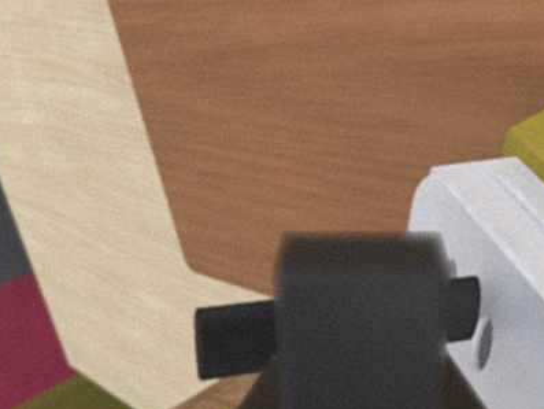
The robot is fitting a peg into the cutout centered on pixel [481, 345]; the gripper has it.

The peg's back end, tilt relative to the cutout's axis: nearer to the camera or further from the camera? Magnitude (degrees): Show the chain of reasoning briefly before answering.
If it were straight, the peg would be seen about 61° from end-on
It's seen about 60° from end-on
Its back end leans 61 - 60 = 1° nearer to the camera, so its leading end points further from the camera
So: 1 deg nearer

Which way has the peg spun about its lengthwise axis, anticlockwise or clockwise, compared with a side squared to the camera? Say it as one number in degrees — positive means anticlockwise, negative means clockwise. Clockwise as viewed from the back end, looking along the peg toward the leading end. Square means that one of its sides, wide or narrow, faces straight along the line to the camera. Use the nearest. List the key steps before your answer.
Across its leading end, its midline runs from (470, 336) to (478, 278)
Square to the camera, that would run from (478, 339) to (470, 276)
So it's rolled about 28° clockwise
So: -28

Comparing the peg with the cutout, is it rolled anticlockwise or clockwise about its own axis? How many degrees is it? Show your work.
Across its leading end, its midline runs from (470, 336) to (478, 278)
Matched to the cutout, that would run from (466, 331) to (482, 283)
So it's rolled about 16° anticlockwise
So: 16 deg anticlockwise

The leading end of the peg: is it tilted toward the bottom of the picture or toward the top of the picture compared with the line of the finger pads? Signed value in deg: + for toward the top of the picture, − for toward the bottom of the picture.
-3

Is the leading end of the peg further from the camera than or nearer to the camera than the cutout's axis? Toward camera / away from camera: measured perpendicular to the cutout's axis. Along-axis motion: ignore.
nearer

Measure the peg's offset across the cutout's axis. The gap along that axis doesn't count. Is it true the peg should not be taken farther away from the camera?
No
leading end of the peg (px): (474, 307)
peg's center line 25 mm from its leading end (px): (369, 322)
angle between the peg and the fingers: 68 deg
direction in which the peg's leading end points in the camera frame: [0.93, -0.11, 0.36]
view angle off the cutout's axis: 61 deg
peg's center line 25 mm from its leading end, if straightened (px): (369, 329)
